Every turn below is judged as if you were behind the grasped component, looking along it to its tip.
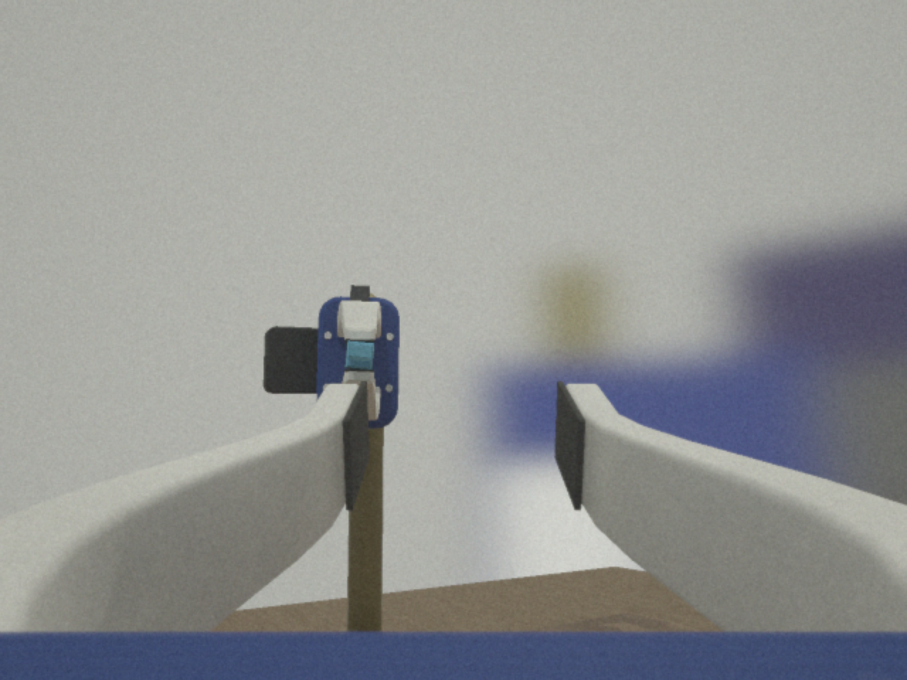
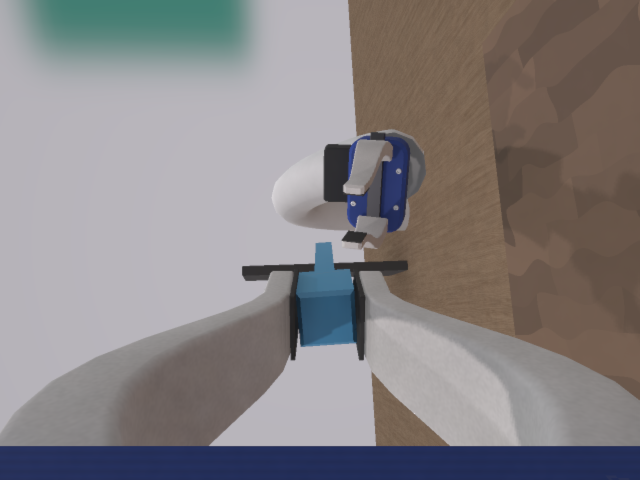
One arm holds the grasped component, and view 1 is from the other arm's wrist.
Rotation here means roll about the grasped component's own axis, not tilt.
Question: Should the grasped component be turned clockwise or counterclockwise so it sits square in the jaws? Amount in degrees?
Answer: 4° clockwise
